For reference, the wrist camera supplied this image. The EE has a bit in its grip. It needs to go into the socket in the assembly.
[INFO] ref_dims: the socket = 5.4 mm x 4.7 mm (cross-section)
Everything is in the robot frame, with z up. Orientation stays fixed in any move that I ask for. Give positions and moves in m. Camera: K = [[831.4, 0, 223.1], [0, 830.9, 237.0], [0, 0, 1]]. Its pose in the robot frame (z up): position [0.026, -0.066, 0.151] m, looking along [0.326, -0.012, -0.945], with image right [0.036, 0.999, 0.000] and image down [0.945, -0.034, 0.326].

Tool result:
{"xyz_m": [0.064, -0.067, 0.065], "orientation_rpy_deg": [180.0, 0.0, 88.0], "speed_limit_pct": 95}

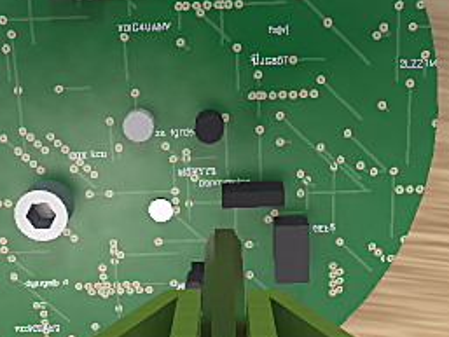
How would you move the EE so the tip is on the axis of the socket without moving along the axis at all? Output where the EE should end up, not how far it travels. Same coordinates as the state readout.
[0.067, -0.099, 0.065]
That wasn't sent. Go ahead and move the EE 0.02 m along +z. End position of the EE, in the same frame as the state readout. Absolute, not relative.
[0.064, -0.067, 0.085]
